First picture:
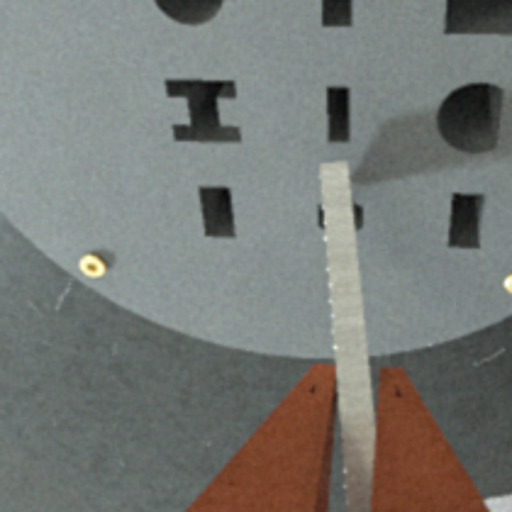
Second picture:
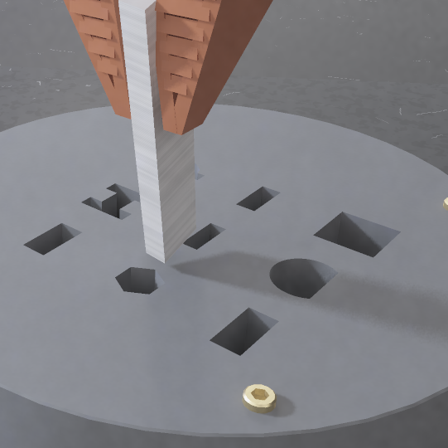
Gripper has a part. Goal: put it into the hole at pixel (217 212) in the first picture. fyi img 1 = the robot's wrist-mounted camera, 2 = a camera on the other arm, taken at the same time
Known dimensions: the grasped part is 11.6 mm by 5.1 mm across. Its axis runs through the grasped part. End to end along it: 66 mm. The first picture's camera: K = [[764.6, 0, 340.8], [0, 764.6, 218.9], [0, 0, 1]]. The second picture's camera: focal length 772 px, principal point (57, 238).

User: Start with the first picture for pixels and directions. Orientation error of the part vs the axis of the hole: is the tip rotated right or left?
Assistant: Left
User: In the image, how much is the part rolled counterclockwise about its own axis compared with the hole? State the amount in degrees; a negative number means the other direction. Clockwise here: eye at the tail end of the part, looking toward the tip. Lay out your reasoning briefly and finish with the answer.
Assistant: Across its tip, its midline runs from (321, 182) to (347, 180)
Matched to the hole, that would run from (321, 182) to (347, 180)
So it's rolled about 0°
Answer: 0
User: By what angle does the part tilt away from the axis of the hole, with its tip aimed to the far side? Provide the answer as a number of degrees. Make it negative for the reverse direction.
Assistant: -17
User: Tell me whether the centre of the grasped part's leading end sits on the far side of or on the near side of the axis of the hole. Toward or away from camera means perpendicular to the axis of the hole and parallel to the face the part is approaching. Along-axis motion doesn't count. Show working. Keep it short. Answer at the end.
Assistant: The first picture: tip at (334, 181), hole at (217, 212)
The second picture: tip at (171, 240), hole at (52, 238)
Let g be the gap along the axis, d the offset away from the first picture's camera, and s the offset to the right in the first picture
s ≈ 21.2 mm
In the first picture it looks -13.3 mm out along the axis: 0.62 g + 0.78 d - 0.08 s = -13.3
In the second picture it looks -1.6 mm out along the axis: 0.85 g - 0.25 d - 0.46 s = -1.6
Solving: g = 4.2 mm, d = -18.2 mm
Answer: Near side
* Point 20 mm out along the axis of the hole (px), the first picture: (195, 274)
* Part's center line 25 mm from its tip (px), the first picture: (345, 294)
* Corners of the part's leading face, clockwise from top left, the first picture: (320, 163), (347, 161), (348, 197), (322, 199)
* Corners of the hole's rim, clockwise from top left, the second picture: (22, 244), (61, 222), (82, 232), (43, 255)
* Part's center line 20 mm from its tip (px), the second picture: (167, 180)
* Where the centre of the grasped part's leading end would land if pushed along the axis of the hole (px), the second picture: (170, 256)
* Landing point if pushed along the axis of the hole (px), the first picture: (336, 169)
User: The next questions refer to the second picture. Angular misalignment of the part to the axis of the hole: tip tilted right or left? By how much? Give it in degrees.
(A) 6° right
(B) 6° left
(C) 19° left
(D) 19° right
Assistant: A
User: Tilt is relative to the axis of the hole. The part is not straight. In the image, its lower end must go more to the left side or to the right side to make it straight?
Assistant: left
